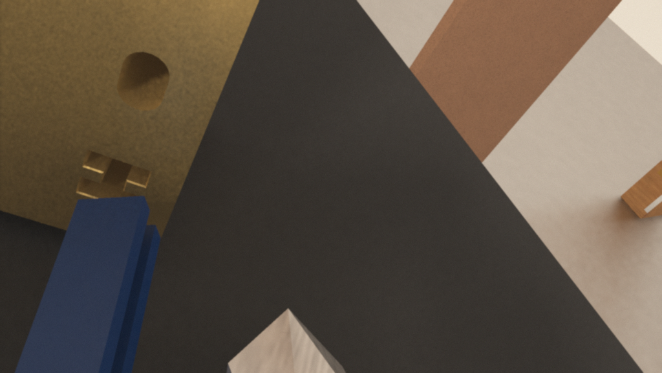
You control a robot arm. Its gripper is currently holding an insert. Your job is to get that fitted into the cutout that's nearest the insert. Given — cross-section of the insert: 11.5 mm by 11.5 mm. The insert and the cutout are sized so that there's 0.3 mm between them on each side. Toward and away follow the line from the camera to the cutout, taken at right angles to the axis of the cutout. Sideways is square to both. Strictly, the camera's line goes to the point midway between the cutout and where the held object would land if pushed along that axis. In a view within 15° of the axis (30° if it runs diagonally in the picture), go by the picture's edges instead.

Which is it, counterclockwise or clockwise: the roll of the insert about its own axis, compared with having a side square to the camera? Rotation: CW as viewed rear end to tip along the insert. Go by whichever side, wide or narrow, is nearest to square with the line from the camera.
counterclockwise
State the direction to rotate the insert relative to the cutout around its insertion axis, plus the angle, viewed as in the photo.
clockwise, 28°
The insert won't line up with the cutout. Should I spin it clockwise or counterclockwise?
Spin it 28° clockwise.
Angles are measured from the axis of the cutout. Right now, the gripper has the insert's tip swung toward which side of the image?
Left
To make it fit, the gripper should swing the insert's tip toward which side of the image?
Right
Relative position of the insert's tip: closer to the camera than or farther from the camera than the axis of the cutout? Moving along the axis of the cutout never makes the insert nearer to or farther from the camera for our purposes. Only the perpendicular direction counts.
closer
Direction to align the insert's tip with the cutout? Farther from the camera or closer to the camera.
farther
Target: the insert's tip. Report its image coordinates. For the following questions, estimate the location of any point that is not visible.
(121, 218)
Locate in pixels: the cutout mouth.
(113, 182)
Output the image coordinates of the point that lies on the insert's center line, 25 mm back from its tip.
(85, 343)
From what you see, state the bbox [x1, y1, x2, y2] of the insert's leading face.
[78, 195, 160, 239]
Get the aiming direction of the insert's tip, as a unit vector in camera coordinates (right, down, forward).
[-0.04, -0.71, 0.70]
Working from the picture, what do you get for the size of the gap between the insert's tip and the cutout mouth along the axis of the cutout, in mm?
12.2 mm
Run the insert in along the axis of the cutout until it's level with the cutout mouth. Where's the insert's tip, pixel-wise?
(139, 174)
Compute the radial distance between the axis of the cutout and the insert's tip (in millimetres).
6.2 mm
